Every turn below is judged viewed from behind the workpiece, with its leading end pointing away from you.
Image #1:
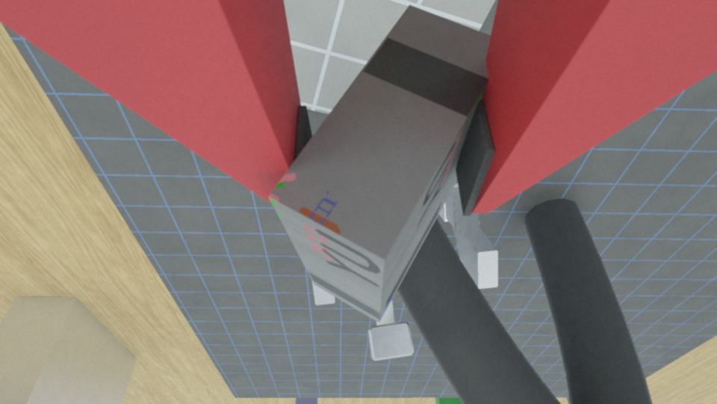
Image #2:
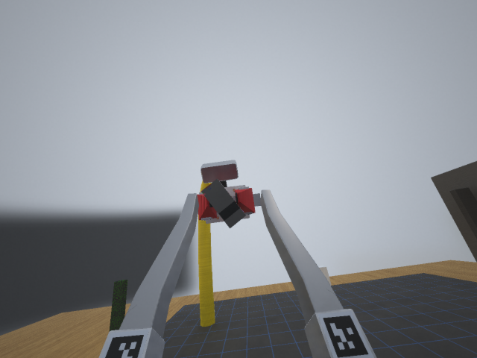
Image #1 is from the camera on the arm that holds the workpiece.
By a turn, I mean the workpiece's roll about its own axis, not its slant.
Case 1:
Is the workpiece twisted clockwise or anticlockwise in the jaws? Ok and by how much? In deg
Clockwise, 31°
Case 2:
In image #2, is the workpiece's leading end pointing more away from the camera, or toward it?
Toward
